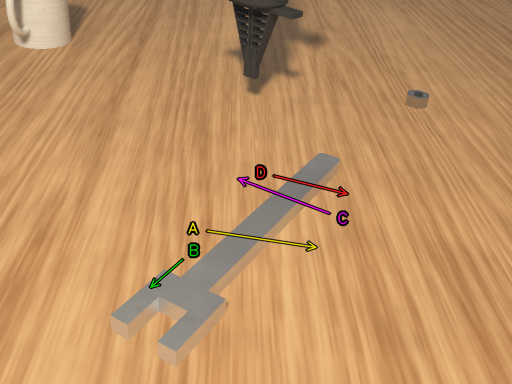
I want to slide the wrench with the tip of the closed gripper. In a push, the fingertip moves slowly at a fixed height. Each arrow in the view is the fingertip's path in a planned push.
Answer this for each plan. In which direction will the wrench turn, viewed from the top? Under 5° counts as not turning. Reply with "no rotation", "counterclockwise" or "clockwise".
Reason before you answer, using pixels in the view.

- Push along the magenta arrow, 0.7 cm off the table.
Center of mass: (249, 238)
Path: (329, 213) to (238, 179)
Looking along the push, its line passes 6.9 cm right of the center of mass.
Pushing on the right turns it counterclockwise.
Answer: counterclockwise
